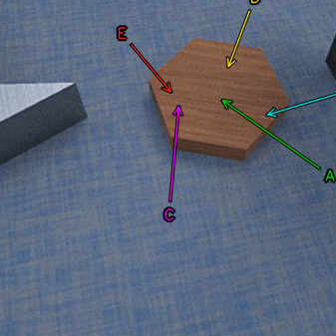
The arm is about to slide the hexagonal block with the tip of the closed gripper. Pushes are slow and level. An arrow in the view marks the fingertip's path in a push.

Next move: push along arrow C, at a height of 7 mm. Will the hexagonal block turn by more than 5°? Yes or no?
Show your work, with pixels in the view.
The push goes from (170, 201) to (178, 106).
In the view, it goes mostly up.
The center of mass is at (217, 97).
The push's line passes left of the center of mass.
Pushing up, left of the center of mass, turns it clockwise.
Answer: Yes
